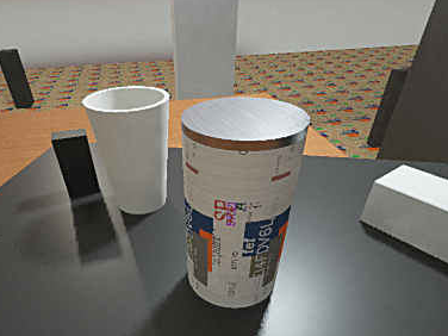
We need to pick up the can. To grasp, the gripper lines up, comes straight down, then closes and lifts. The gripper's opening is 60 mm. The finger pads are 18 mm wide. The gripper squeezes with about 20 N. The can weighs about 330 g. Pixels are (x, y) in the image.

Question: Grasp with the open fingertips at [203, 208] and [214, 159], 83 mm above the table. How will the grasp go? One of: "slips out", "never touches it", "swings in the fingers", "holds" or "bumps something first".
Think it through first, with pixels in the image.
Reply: Way in: a finger hits the can at [221, 138].
Answer: bumps something first
